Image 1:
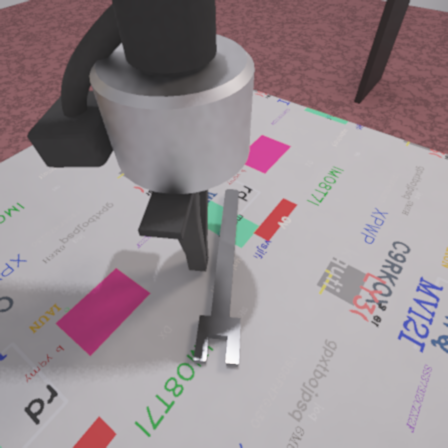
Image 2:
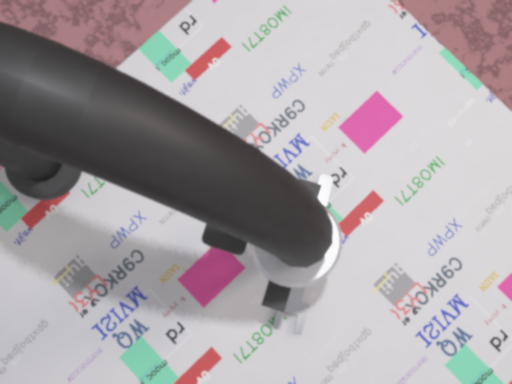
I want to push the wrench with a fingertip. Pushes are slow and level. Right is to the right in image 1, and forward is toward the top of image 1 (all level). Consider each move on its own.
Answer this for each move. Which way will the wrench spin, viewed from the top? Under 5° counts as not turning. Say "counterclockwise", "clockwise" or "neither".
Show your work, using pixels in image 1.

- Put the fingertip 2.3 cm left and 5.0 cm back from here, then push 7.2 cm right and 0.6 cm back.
Center of mass: (224, 268)
Path: (168, 313) to (253, 319)
Looking along the push, its line passes 4.8 cm right of the center of mass.
Pushing on the right turns it counterclockwise.
Answer: counterclockwise

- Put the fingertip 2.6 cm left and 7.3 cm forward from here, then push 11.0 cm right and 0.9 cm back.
Center of mass: (224, 268)
Path: (178, 207) to (279, 212)
Looking along the push, its line passes 7.5 cm left of the center of mass.
Pushing on the left turns it clockwise.
Answer: clockwise

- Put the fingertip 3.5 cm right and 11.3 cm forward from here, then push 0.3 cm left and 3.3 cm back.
Center of mass: (224, 268)
Path: (232, 182) to (231, 202)
The line of the push goes through the center of mass.
That leaves almost no lever to turn it.
Answer: neither

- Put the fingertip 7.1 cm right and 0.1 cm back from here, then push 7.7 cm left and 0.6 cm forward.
Center of mass: (224, 268)
Path: (273, 263) to (193, 258)
Looking along the push, its line passes 0.9 cm right of the center of mass.
Pushing on the right turns it counterclockwise.
Answer: counterclockwise

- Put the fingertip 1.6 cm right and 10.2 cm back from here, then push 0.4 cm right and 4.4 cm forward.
Center of mass: (224, 268)
Path: (212, 377) to (219, 321)
The line of the push goes through the center of mass.
That leaves almost no lever to turn it.
Answer: neither

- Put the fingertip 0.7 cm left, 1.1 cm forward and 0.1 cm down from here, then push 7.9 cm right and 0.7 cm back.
Center of mass: (224, 268)
Path: (192, 254) to (274, 259)
Looking along the push, its line passes 1.4 cm left of the center of mass.
Pushing on the left turns it clockwise.
Answer: clockwise

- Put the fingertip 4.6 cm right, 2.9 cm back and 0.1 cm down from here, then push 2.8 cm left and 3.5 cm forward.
Center of mass: (224, 268)
Path: (248, 290) to (217, 258)
Looking along the push, its line passes 0.2 cm right of the center of mass.
That leaves almost no lever to turn it.
Answer: neither

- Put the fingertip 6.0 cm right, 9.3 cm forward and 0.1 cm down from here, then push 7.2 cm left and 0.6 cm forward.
Center of mass: (224, 268)
Path: (254, 194) to (192, 191)
Looking along the push, its line passes 10.1 cm right of the center of mass.
Pushing on the right turns it counterclockwise.
Answer: counterclockwise
